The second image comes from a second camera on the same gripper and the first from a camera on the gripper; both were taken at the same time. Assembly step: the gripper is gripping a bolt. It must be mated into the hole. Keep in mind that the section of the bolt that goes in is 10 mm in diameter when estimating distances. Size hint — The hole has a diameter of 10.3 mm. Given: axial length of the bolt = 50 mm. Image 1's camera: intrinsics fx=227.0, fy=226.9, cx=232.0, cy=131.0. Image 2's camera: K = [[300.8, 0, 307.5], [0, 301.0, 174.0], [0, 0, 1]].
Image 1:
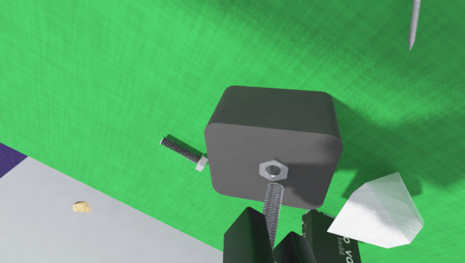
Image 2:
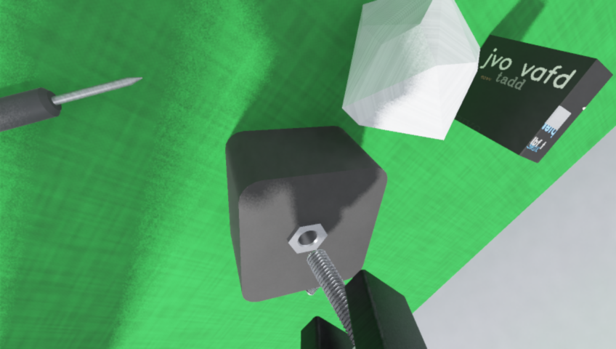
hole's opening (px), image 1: (273, 171)
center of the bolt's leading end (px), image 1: (275, 186)
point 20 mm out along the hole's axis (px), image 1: (270, 196)
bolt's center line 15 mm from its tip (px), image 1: (271, 209)
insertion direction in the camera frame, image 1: [0.22, -0.62, 0.75]
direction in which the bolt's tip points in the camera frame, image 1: [0.29, -0.70, 0.65]
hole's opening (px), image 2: (308, 238)
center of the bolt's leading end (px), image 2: (315, 255)
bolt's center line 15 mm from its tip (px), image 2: (330, 281)
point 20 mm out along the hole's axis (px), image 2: (322, 269)
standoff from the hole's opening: 13.7 mm
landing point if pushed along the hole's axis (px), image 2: (306, 235)
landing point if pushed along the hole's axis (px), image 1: (277, 170)
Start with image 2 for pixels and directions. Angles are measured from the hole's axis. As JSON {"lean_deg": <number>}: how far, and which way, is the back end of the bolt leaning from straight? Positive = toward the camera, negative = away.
{"lean_deg": -7}
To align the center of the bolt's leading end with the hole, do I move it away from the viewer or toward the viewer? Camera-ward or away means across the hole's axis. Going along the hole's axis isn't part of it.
away
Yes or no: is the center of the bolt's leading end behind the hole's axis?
no
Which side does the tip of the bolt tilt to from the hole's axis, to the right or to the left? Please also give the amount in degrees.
5° left
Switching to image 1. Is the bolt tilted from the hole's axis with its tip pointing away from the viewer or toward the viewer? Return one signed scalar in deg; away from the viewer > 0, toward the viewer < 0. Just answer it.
-7
